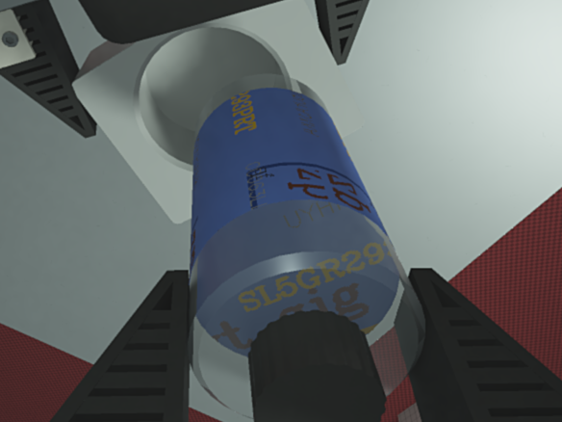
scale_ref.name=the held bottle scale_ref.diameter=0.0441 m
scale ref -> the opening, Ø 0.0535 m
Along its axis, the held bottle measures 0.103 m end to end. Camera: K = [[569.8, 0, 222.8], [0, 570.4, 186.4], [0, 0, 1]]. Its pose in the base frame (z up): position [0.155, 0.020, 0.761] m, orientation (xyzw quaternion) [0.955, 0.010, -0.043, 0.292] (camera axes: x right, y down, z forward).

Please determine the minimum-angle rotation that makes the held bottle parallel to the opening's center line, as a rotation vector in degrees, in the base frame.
[-1, 1, 0]

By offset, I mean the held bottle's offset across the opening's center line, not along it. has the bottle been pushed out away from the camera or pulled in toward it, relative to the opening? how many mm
pushed out away from the camera, 4 mm

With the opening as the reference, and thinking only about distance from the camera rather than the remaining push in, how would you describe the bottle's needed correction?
Closer to the camera

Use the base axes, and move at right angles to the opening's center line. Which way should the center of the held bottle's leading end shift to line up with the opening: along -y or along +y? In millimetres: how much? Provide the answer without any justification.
2 mm +y

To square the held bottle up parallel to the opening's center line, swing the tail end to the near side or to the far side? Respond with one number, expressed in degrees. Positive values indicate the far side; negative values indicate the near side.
-1

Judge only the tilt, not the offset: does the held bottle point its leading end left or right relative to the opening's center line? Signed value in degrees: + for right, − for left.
1

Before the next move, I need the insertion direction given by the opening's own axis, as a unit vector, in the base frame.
[-0.13, -0.08, -0.99]
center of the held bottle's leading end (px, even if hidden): (262, 137)
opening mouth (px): (213, 103)
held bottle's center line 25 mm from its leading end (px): (270, 176)
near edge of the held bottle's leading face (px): (254, 78)
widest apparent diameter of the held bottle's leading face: 125 px
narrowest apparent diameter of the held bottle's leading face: 112 px
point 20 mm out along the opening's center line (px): (215, 125)
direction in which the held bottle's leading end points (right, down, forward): [-0.03, -0.51, 0.86]
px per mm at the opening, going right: 2.8
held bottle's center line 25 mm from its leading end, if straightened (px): (272, 174)
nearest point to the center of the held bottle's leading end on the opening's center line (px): (215, 132)
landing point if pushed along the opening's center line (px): (255, 108)
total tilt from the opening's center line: 2°
